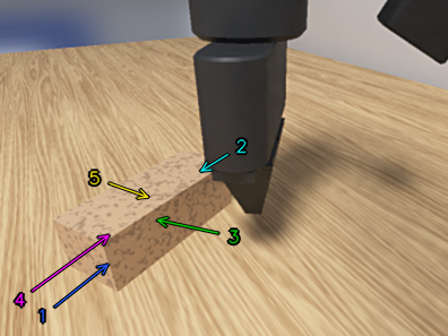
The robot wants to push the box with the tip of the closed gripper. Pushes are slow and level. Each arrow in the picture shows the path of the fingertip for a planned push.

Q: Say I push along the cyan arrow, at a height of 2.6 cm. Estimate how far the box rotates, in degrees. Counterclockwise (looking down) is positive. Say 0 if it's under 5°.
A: 0
